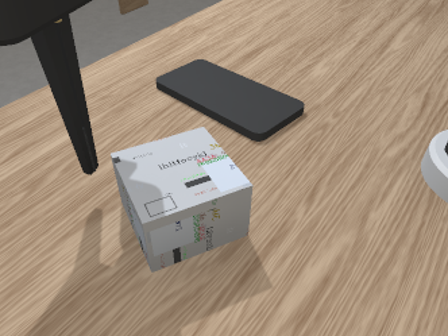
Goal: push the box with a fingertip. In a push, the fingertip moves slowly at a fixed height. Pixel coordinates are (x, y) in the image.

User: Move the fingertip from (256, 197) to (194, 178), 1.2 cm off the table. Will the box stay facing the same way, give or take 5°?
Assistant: No
